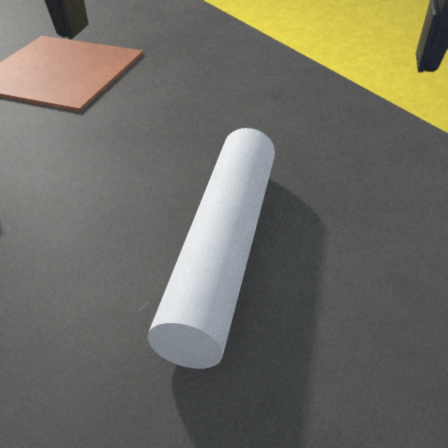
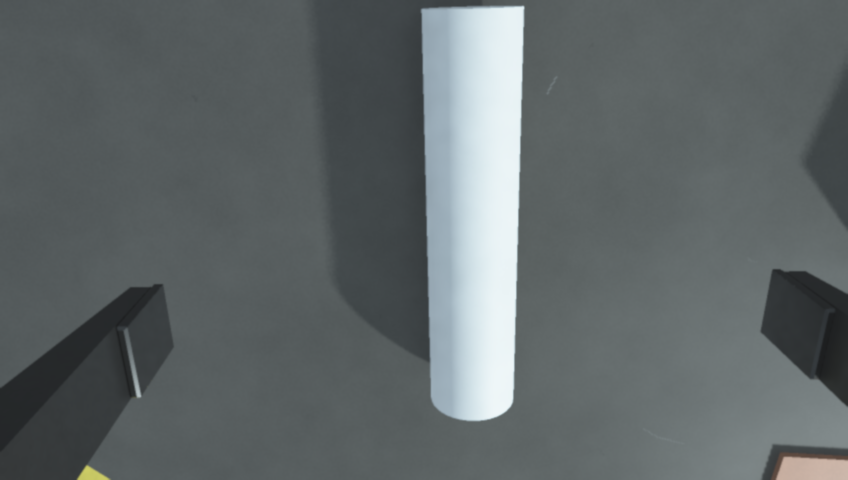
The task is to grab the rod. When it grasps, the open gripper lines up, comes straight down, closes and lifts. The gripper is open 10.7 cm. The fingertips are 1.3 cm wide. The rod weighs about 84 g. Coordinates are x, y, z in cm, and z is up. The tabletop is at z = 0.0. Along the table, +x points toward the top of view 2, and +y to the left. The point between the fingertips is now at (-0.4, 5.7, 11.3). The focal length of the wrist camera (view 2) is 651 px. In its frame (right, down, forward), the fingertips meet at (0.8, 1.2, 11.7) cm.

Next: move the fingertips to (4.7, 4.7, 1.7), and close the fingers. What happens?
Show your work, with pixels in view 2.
Open fingertips: (294, 6) and (662, 0)
Their height above the table: 1.7 cm
Way in: clear.
The fingers overlap it by 1.3 cm from their tips.
Width at the pads: 2.8 cm
Once gripped, the pads press on it about 15° from head-on.
Weight: about 84 g
Center of mass: (472, 223), 6.6 cm horizontally from the middle of where it's gripped
The pads can hold that.
Answer: It's held firmly, and lifts cleanly.

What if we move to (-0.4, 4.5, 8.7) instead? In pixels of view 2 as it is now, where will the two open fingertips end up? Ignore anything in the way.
(266, 259) and (757, 247)

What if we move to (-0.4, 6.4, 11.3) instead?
(131, 315) and (728, 300)
